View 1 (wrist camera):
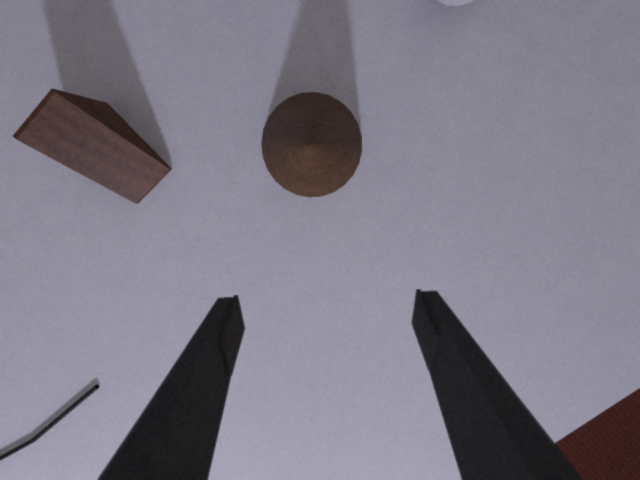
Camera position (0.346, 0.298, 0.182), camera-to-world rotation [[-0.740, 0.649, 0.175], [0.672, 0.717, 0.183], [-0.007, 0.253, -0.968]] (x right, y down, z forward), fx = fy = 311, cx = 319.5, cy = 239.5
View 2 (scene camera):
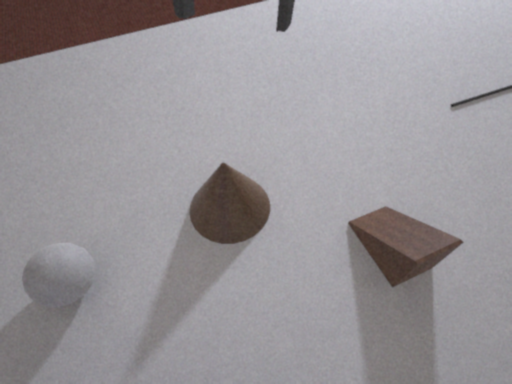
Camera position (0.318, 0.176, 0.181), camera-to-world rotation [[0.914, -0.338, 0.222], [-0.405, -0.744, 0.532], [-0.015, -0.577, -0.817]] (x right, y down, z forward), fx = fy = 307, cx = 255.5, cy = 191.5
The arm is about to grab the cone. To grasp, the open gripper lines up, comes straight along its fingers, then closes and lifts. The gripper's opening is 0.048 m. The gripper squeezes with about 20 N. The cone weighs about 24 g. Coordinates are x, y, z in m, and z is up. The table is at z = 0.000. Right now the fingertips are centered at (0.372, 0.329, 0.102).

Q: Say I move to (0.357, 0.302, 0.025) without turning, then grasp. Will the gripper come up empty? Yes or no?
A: Yes
